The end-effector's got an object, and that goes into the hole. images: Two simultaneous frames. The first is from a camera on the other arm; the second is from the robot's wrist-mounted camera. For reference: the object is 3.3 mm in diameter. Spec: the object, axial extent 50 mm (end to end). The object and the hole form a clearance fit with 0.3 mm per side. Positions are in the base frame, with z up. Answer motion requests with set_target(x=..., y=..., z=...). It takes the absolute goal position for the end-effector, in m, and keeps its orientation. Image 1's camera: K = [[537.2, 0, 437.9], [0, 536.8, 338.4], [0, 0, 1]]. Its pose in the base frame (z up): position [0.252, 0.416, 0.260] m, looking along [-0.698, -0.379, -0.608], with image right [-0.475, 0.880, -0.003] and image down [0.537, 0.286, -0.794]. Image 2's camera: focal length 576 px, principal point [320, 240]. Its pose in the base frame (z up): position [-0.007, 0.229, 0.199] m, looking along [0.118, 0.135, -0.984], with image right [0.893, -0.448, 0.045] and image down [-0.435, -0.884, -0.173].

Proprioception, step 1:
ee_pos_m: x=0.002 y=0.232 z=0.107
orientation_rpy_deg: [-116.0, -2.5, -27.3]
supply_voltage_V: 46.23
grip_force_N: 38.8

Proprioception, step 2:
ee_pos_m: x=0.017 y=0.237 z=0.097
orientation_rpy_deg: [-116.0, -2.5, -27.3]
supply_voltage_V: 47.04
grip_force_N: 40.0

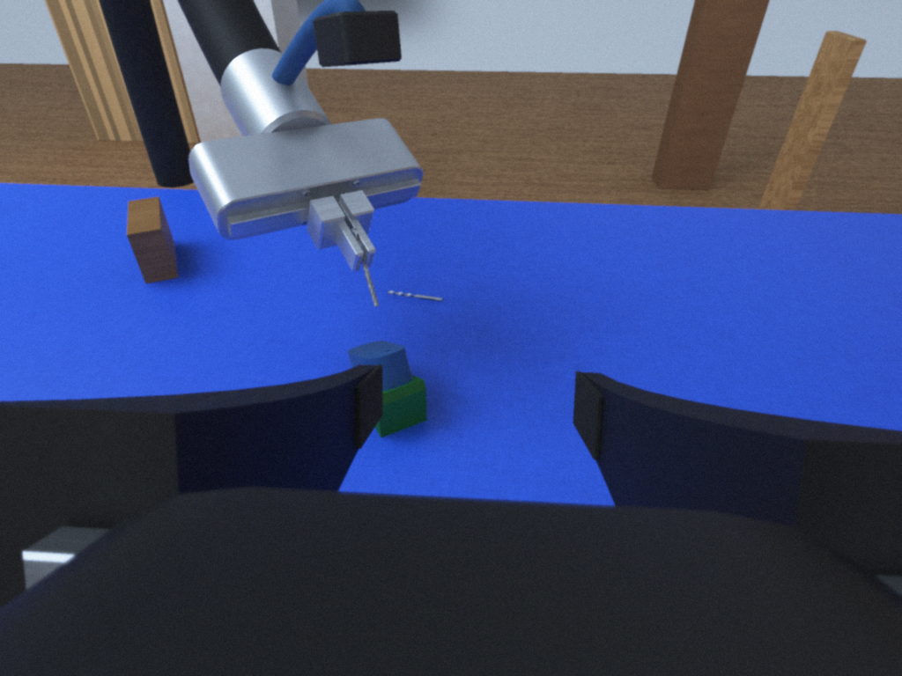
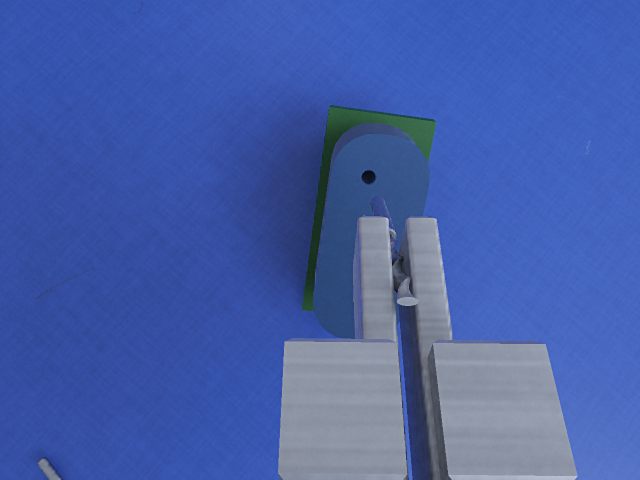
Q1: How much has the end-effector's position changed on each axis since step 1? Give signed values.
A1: x=0.015 y=0.005 z=-0.010
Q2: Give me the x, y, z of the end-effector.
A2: x=0.017 y=0.237 z=0.097
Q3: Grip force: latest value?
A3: 40.0 N
